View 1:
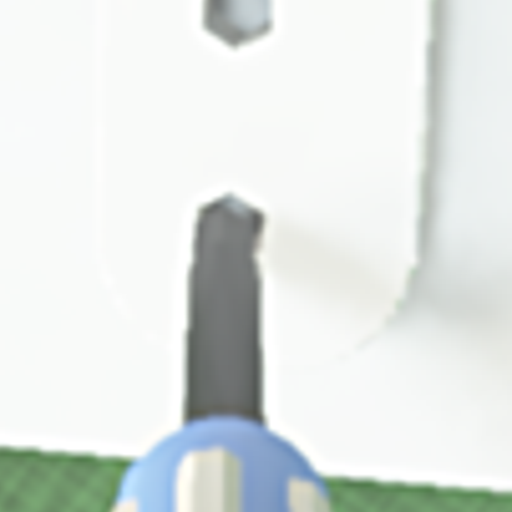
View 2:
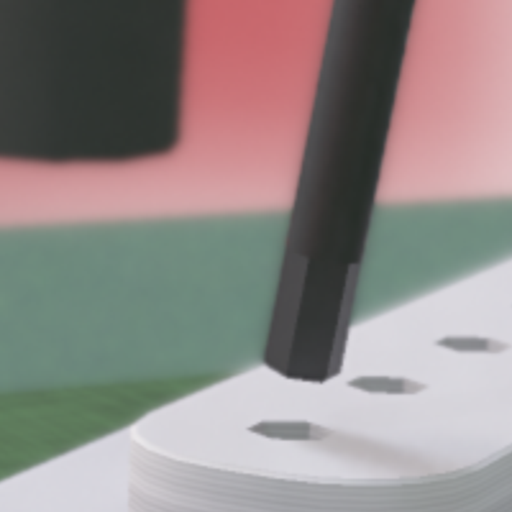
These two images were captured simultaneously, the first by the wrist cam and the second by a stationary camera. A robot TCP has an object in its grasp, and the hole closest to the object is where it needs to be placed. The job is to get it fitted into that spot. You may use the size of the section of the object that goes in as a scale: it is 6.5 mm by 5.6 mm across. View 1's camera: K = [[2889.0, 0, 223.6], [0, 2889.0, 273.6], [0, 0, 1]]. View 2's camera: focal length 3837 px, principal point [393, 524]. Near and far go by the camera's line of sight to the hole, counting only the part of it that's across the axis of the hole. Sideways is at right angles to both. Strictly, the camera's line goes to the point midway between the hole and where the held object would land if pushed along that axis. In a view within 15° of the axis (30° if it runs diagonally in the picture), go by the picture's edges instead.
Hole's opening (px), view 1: [229, 229]
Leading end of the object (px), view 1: [224, 238]
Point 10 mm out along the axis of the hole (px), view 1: [212, 265]
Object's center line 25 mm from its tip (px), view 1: [224, 342]
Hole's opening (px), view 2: [291, 430]
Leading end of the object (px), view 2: [300, 371]
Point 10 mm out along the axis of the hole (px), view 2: [298, 306]
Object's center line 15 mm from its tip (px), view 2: [336, 190]
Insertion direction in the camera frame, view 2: [-0.06, 0.97, 0.25]
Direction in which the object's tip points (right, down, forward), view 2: [-0.20, 0.93, 0.31]
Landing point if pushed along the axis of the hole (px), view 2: [297, 429]
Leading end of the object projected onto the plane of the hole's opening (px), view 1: [231, 221]

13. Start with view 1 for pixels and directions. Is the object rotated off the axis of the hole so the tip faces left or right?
Left

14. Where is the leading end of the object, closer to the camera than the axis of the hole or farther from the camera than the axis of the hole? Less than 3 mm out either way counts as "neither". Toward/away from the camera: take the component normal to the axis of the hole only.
neither

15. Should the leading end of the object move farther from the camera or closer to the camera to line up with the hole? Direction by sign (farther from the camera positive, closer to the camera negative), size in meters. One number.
0.0008

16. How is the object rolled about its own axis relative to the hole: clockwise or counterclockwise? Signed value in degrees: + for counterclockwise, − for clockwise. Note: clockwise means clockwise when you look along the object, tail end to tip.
2

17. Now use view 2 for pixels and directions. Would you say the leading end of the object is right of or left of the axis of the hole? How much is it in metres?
0.0005 m right

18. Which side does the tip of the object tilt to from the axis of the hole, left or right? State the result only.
Left

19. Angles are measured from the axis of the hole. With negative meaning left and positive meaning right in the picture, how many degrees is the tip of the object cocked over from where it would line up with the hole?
-8°
